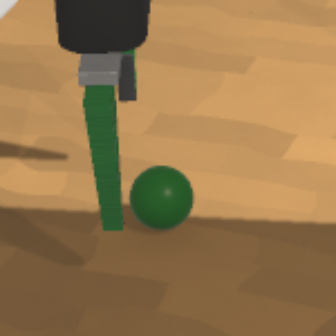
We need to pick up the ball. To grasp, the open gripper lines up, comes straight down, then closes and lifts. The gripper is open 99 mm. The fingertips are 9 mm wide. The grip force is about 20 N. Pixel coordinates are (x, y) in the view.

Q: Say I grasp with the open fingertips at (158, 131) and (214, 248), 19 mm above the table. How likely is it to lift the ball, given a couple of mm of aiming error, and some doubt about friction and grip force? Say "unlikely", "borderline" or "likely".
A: borderline
